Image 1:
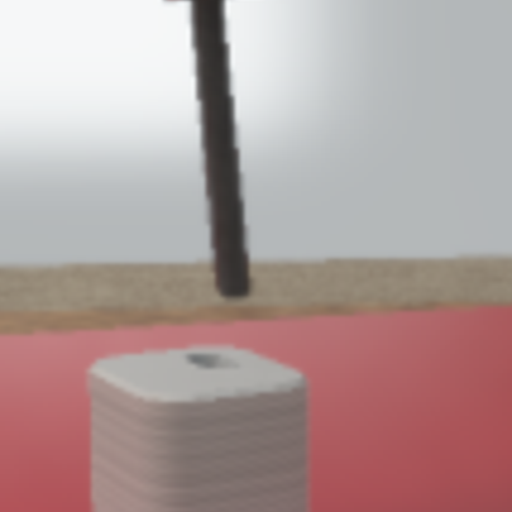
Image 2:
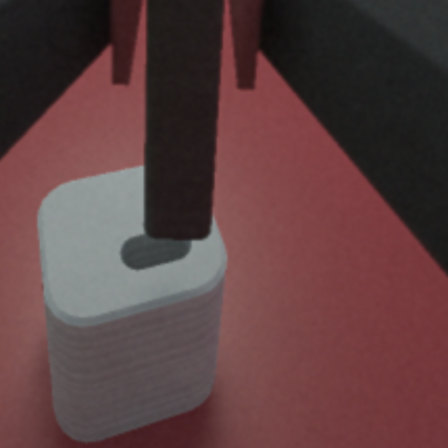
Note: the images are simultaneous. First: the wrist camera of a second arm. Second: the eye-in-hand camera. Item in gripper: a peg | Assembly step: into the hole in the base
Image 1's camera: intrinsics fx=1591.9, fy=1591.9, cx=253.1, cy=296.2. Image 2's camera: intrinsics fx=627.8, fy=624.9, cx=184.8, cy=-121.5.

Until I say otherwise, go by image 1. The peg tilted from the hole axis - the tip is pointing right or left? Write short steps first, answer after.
Tip at (233, 293)
30 mm back along its center line: (216, 116)
If it were straight, that would be at (232, 115)
The difference has a component of 15.6 px left
At about 6.04 px/mm, that's 15.6 / 6.04 = 2.6 mm
Its top leans asin(2.6 / 30) = 5° that way, so its tip points right
Answer: right
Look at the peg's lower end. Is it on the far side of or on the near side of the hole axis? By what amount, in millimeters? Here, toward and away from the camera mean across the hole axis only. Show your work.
Image 1: tip at (233, 293), hole at (212, 361)
Image 2: tip at (177, 230), hole at (156, 247)
Let g be the gap along the axis, d the offset away from image 1's camera, and s the offset to the right in image 1
s ≈ 3.6 mm
In image 1 it looks 11.4 mm out along the axis: 0.98 g + 0.21 d = 11.4
In image 2 it looks 3.6 mm across the axis (right is positive): 0.98 d - 0.17 s = 3.6
Solving: g = 10.7 mm, d = 4.3 mm
Answer: 4.3 mm to the far side
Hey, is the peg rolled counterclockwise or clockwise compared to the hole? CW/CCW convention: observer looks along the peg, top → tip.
clockwise
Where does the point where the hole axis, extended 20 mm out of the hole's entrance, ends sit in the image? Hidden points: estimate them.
(211, 243)
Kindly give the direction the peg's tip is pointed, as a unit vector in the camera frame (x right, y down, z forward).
[0.09, 0.98, 0.19]
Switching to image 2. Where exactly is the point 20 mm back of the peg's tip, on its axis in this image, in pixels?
(180, 136)
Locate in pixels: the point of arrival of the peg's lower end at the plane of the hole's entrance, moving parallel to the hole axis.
(175, 270)
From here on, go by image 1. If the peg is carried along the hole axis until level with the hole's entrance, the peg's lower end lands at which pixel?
(234, 355)
